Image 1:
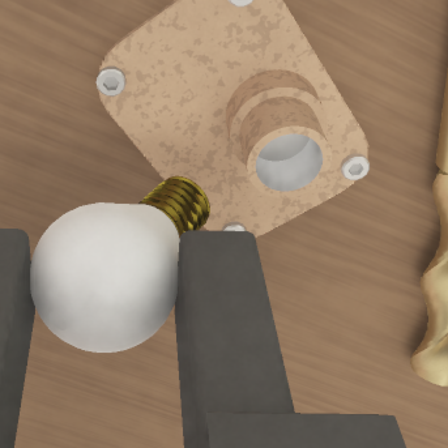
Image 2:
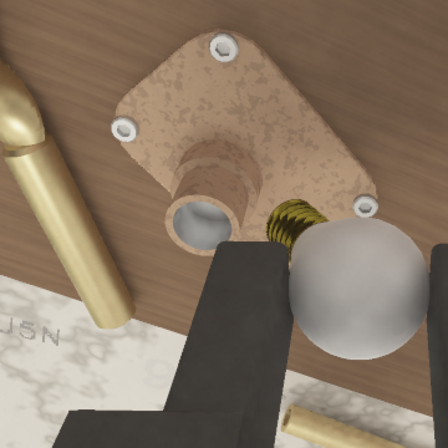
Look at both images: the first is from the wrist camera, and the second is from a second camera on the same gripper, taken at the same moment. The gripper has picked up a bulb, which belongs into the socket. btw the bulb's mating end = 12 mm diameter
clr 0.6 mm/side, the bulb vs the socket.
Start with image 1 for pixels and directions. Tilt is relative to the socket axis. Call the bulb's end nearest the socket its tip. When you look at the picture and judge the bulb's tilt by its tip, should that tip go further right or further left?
The tip should go further left.

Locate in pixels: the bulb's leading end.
[185, 200]

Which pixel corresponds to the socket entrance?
[289, 163]

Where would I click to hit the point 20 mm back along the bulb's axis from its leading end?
[128, 255]

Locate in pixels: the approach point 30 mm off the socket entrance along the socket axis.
[320, 256]

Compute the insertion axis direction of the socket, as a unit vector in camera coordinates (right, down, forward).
[0.03, -0.61, 0.79]

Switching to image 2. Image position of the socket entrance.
[202, 226]

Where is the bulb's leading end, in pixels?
[289, 223]

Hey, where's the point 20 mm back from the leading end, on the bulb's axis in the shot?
[338, 269]

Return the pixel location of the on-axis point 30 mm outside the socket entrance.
[168, 317]

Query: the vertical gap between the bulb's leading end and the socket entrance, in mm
6.0

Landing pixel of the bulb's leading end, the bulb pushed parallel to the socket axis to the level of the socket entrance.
[292, 207]

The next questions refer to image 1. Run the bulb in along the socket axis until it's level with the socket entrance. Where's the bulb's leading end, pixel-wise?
[183, 184]

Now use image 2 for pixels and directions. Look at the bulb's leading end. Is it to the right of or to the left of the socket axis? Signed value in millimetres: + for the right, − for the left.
+17.8
